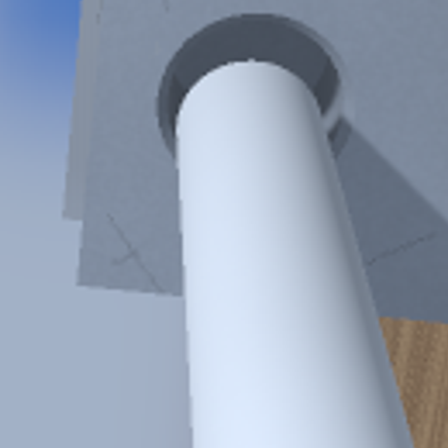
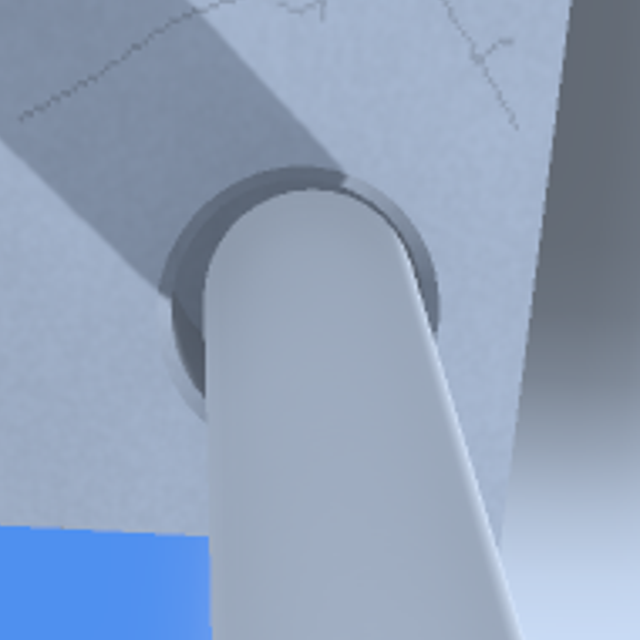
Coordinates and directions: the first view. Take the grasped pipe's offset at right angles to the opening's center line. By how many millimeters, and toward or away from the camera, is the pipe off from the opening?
1 mm away from the camera.
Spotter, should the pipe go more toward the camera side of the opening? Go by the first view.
Yes
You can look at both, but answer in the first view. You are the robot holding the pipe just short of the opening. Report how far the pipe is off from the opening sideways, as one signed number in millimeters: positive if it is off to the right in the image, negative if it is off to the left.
-1 mm
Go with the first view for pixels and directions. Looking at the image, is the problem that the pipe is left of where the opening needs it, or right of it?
It's left of it.
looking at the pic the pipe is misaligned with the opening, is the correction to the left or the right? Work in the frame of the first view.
to the right
